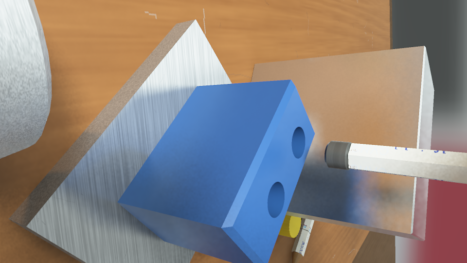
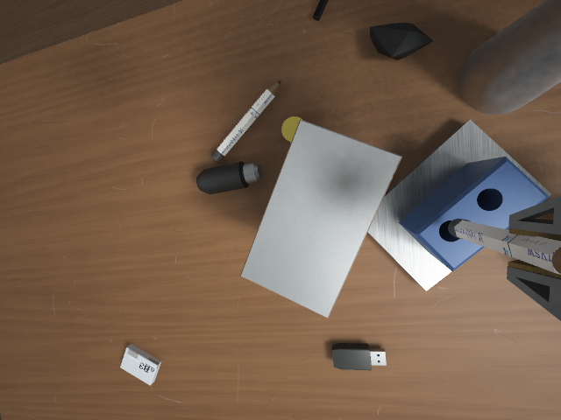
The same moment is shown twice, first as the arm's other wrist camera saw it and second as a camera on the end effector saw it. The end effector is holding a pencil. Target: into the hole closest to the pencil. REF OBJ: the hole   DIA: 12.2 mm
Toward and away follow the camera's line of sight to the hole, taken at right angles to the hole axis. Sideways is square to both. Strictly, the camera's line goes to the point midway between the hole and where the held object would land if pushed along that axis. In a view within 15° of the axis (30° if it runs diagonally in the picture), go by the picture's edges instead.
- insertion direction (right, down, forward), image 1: [-0.82, -0.02, 0.58]
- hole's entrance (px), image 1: (298, 142)
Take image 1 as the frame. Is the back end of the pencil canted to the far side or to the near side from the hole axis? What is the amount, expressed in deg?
0 degrees
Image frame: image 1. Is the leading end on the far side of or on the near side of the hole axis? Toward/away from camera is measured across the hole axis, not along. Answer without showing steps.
far side
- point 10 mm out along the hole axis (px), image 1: (324, 143)
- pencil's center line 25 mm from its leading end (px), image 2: (481, 234)
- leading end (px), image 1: (328, 153)
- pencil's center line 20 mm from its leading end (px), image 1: (387, 160)
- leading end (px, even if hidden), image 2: (457, 227)
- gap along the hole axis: 11.2 mm
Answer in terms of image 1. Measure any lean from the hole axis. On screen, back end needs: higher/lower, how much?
Higher, 2°
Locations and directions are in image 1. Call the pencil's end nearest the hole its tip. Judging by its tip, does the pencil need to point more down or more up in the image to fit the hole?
down
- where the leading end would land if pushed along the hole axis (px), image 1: (299, 151)
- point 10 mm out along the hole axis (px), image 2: (458, 234)
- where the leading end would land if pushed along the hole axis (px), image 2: (449, 224)
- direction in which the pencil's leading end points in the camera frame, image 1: [-0.82, -0.06, 0.58]
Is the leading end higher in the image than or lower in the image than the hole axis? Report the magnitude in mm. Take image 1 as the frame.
3.5 mm lower
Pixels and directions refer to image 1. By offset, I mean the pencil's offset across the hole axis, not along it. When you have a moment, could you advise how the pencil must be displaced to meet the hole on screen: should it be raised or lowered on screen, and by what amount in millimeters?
Raised, 3.5 mm
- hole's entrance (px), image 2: (450, 231)
